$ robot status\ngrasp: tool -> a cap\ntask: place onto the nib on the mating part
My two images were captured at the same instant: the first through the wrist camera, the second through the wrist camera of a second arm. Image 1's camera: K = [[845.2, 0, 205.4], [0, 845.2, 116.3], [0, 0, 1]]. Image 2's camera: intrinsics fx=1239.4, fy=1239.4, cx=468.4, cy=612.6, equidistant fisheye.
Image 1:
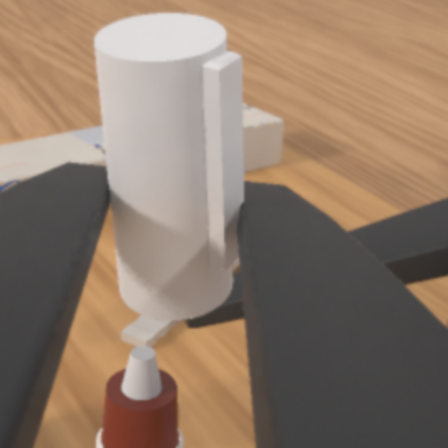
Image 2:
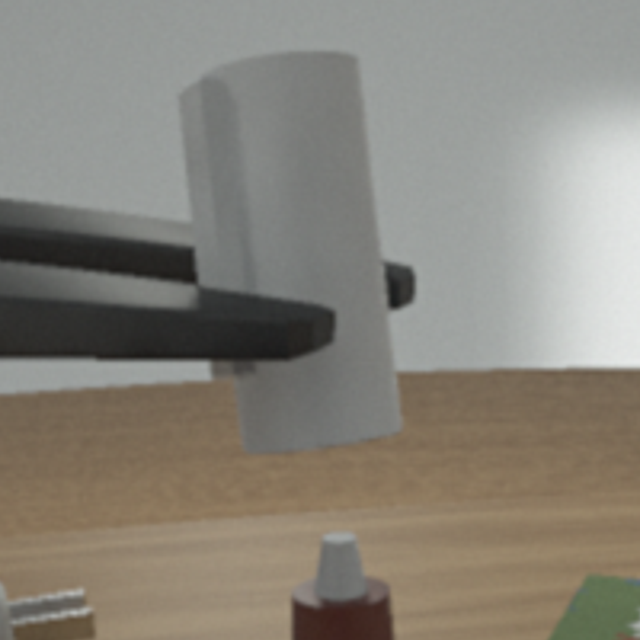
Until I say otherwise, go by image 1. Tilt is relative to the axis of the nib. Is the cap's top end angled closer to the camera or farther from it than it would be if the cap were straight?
It's angled closer to the camera.
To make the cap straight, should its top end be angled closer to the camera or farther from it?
It should be angled farther from the camera.
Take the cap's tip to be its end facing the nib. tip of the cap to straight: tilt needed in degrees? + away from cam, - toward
-7.9°
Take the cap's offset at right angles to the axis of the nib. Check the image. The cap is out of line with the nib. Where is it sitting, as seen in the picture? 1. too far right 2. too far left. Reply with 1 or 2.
1
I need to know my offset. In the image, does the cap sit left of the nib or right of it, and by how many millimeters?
Right of it, 4.6 mm
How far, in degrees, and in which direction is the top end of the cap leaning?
5.2° to the left
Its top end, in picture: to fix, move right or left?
right
